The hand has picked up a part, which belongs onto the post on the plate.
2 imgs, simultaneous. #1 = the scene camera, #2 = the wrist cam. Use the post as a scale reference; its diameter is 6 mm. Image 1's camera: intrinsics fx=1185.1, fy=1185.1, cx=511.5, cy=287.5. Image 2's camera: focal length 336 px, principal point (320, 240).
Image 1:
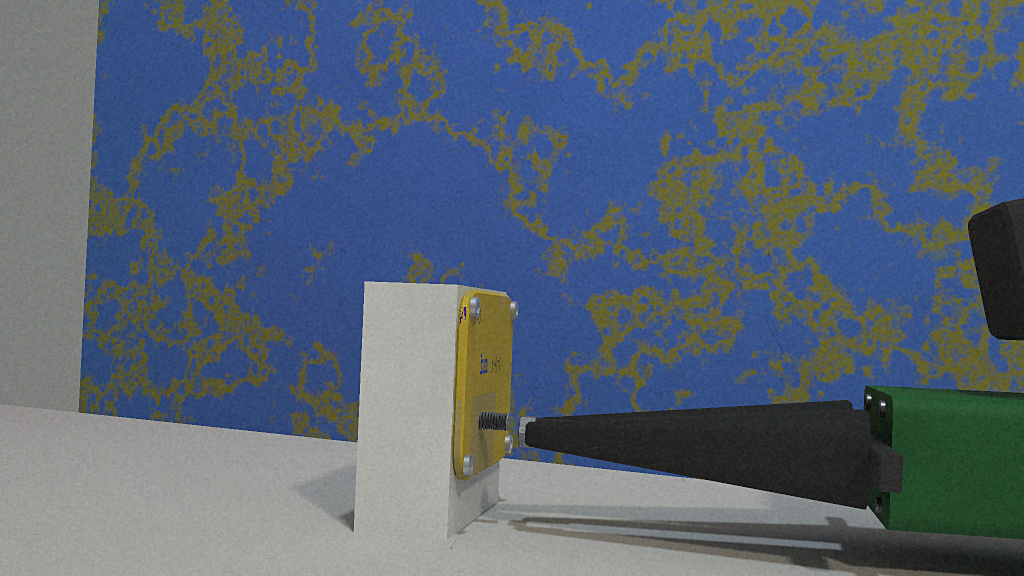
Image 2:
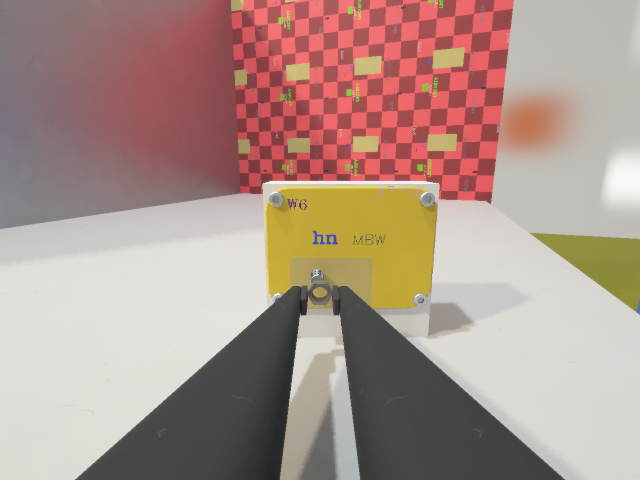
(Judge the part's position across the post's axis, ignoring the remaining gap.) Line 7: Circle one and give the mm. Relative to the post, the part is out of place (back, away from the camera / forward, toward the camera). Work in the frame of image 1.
Back, away from the camera, 2 mm

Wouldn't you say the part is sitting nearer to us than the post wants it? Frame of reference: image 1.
No

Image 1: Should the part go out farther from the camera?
No

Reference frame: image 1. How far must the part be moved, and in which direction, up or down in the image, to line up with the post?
3 mm up
